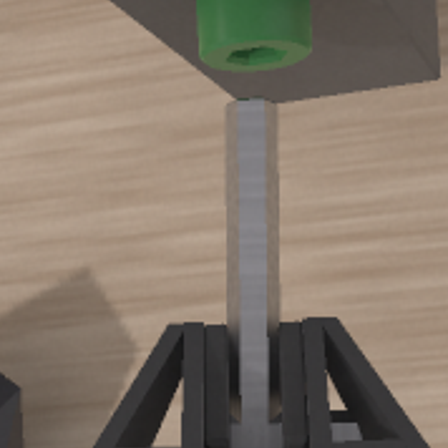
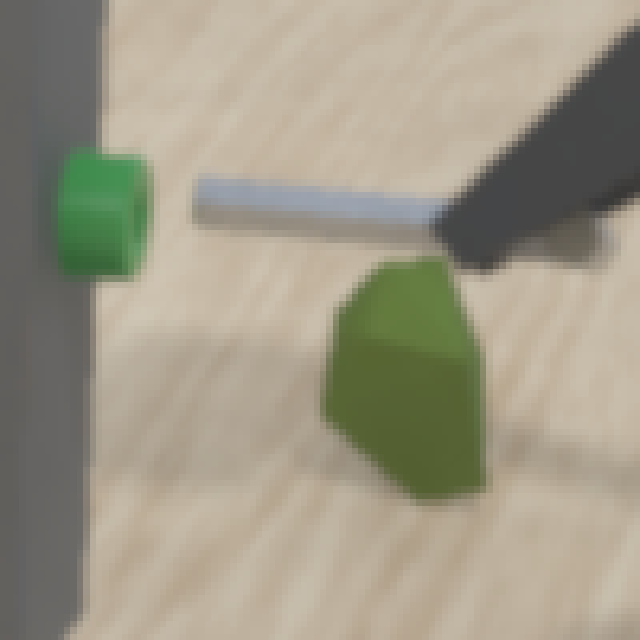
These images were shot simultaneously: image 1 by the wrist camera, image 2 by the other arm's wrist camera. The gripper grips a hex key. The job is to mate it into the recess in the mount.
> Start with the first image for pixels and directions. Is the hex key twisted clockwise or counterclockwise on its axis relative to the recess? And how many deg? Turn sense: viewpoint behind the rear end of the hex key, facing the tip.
16° clockwise
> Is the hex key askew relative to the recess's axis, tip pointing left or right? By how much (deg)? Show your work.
Tip at (251, 102)
30 mm back along its center line: (254, 424)
If it were straight, that would be at (270, 423)
The difference has a component of 15.6 px left
At about 10.82 px/mm, that's 15.6 / 10.82 = 1.4 mm
Its rear end leans asin(1.4 / 30) = 3° that way, so its tip points right
Answer: 3° right
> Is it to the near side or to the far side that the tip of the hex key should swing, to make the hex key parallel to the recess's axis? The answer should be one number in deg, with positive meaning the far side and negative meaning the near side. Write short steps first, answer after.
If it were straight, the hex key would be seen about 75° from end-on
It's seen about 76° from end-on
Its rear end leans 76 - 75 = 1° to the far side, so its tip points to the near side
Answer: 1
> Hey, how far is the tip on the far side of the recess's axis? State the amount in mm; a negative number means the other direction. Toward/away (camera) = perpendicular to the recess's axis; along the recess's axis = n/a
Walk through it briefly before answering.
The first image: tip at (251, 102), recess at (256, 56)
The second image: tip at (198, 202), recess at (141, 219)
Let g be the gap along the axis, d the offset away from the first image's camera, and s the offset to the right in the first image
s ≈ -0.7 mm
In the first image it looks 4.1 mm out along the axis: 0.96 g + 0.28 d = 4.1
In the second image it looks -1.9 mm across the axis (down is positive): 1.0 d + 0.01 s = -1.9
Solving: g = 4.8 mm, d = -1.9 mm
Answer: -1.9
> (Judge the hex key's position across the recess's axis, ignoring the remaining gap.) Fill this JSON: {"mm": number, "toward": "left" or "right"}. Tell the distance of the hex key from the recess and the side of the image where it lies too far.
{"mm": 0.7, "toward": "left"}
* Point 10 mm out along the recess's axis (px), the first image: (262, 161)
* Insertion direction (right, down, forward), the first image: [-0.06, -1.00, 0.03]
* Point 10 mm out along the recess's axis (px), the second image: (258, 230)
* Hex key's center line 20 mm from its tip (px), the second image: (437, 225)
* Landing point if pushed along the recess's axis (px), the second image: (141, 197)
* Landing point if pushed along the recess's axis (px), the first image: (248, 51)
